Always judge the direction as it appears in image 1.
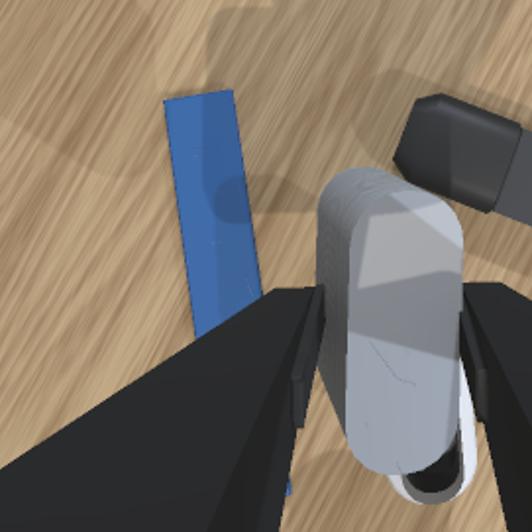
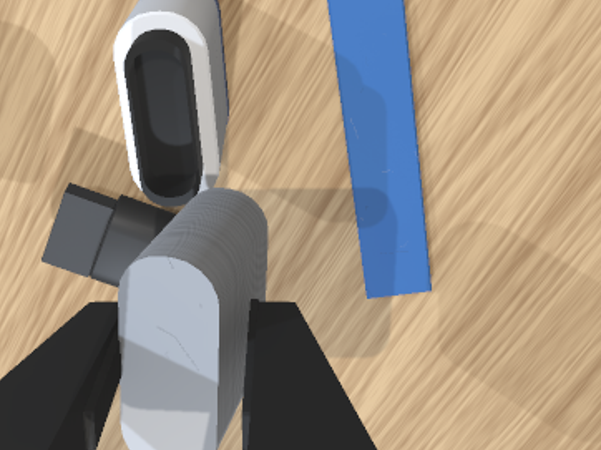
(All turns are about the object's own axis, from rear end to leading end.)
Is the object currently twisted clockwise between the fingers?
yes
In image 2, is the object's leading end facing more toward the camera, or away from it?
away
